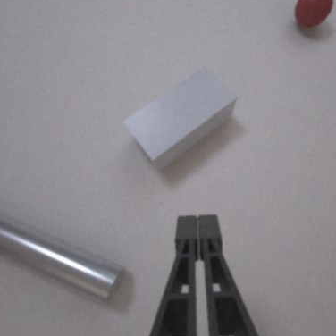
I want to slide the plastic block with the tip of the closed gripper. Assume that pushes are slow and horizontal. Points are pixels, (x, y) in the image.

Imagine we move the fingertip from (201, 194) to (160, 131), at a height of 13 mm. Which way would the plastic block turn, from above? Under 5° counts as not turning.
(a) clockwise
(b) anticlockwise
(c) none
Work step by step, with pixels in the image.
In the image, it goes mostly up.
The center of mass is at (182, 118).
The push's line passes left of the center of mass.
Pushing up, left of the center of mass, turns it clockwise.
Answer: a
